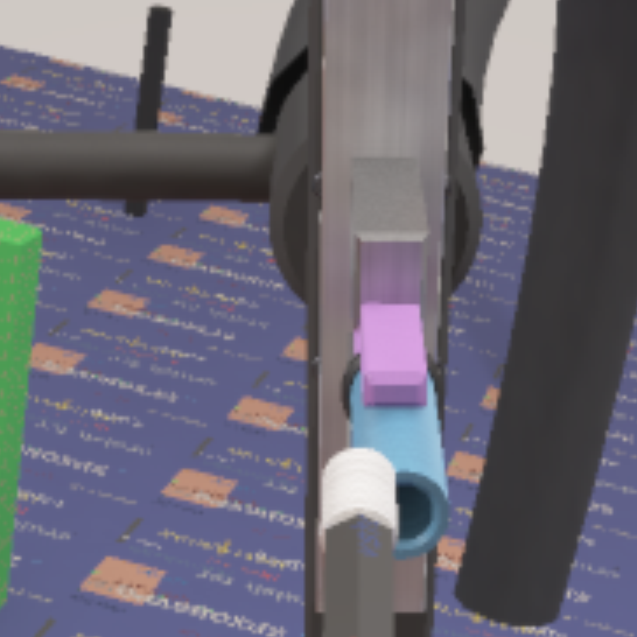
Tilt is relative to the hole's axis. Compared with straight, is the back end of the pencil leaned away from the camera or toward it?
Away from the camera
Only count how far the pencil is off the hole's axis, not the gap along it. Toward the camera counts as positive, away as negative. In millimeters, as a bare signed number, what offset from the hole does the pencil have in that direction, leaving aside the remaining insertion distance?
29
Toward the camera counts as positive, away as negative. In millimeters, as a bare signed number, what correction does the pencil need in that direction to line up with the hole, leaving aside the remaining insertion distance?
-29
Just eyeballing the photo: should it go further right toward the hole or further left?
It should go further right.
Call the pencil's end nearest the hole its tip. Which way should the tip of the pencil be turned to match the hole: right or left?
Left
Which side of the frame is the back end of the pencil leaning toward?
Left
